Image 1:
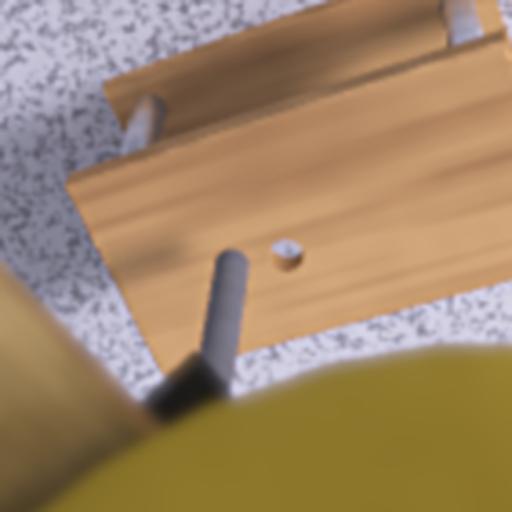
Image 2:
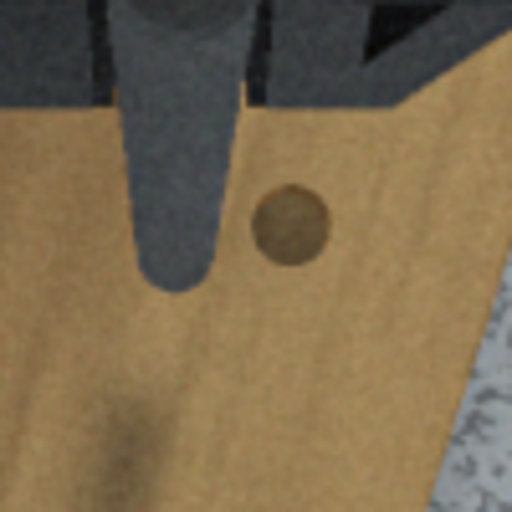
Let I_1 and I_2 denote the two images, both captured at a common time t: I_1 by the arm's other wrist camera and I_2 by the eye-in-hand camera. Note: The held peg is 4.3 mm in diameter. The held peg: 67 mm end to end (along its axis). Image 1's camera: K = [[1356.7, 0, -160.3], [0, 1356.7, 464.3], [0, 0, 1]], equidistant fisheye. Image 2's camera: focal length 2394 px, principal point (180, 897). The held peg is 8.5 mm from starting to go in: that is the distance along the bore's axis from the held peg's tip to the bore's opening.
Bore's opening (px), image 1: (285, 256)
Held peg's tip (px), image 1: (232, 262)
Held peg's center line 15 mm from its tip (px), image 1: (221, 330)
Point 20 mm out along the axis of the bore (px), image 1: (276, 344)
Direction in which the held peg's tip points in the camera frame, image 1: [0.31, -0.62, 0.72]
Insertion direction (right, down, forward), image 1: [0.32, -0.63, 0.71]
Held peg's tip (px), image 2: (175, 253)
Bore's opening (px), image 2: (291, 226)
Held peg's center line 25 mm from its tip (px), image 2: (176, 187)
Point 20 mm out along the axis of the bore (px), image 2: (311, 177)
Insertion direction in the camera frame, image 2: [0.00, -0.16, 0.99]
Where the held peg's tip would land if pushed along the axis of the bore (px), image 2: (175, 269)
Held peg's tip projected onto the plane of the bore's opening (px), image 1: (237, 228)
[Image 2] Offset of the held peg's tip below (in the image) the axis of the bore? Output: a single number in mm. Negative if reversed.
2
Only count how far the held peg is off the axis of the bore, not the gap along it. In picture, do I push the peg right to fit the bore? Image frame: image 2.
Yes
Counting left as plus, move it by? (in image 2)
-7 mm
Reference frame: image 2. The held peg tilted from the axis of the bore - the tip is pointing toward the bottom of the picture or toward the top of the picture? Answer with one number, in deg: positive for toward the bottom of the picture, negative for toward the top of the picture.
0
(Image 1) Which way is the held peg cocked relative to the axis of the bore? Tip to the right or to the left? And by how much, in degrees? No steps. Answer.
0°
